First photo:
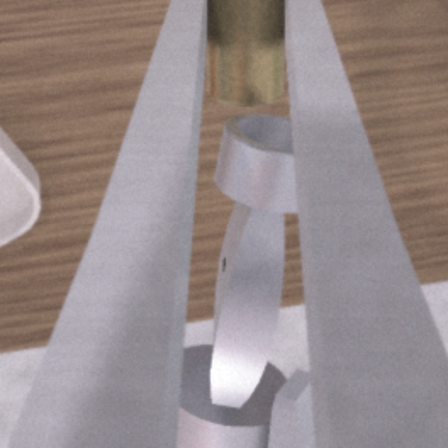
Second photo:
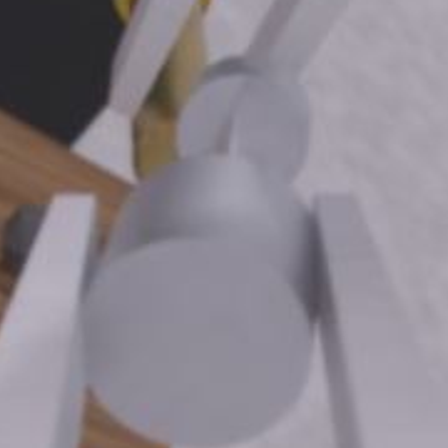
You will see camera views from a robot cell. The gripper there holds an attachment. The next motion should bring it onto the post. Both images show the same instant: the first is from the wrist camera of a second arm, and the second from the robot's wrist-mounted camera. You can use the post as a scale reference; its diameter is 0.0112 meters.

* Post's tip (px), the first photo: (245,95)
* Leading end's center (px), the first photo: (279,133)
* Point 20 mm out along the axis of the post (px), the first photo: (245,218)
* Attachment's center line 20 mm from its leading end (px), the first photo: (251,263)
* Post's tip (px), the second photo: (177,164)
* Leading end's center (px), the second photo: (248,115)
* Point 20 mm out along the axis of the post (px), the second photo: (184,247)
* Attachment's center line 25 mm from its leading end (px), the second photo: (229,194)
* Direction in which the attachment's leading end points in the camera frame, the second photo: [0.10, -0.44, 0.89]
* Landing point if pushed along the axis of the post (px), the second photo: (247,109)
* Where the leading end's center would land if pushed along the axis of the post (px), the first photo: (279,120)
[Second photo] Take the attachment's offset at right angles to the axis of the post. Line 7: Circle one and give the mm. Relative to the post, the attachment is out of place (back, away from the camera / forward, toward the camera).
Forward, toward the camera, 6.2 mm
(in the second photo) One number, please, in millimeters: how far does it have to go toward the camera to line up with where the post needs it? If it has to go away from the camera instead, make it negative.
-6.2 mm
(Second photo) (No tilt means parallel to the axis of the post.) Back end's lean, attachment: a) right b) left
b
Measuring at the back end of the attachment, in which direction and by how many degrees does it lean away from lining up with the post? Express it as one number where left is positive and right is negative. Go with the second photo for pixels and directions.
+8°
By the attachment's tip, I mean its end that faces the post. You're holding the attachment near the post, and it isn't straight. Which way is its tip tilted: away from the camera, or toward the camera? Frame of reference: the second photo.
away
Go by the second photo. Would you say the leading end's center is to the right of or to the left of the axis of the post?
Right
